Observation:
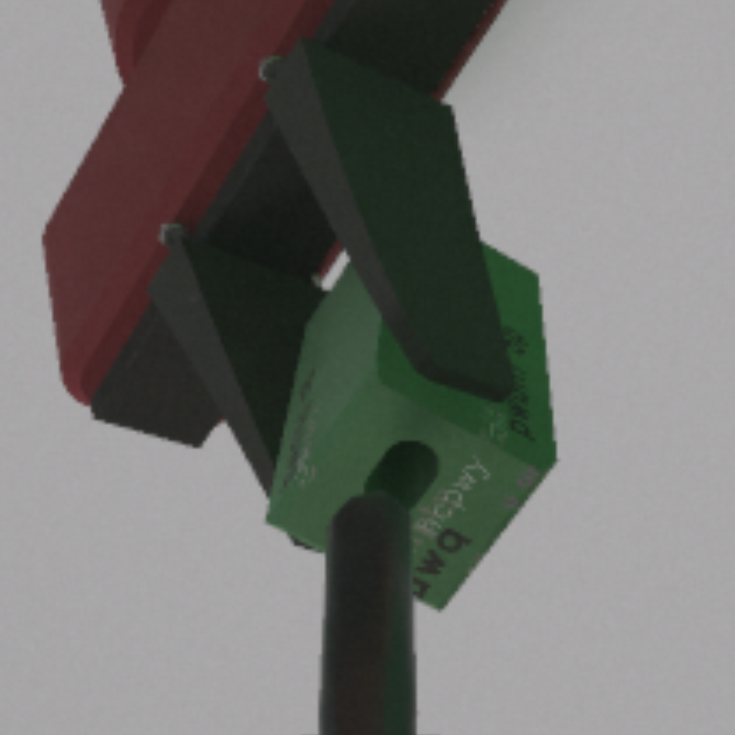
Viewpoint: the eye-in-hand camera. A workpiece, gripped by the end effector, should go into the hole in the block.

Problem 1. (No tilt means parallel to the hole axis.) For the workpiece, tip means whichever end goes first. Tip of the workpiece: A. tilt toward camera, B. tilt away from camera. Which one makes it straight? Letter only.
B

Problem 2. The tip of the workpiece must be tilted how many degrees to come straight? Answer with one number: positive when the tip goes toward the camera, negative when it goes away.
-2°

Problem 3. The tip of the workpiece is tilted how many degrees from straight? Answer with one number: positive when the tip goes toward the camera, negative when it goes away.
+2°

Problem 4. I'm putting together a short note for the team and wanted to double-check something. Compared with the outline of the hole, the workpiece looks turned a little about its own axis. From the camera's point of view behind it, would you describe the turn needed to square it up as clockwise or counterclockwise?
Counterclockwise

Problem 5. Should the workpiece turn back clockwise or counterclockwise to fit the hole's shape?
counterclockwise

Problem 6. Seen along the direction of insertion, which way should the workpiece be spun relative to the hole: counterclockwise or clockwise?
It should be spun counterclockwise.

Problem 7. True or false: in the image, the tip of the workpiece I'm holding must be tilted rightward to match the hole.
True

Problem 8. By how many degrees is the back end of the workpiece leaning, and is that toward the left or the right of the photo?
3°, toward the right.

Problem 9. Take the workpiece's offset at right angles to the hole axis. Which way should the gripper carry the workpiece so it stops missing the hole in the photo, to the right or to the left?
It should carry it to the right.

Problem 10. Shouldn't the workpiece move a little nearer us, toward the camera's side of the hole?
No
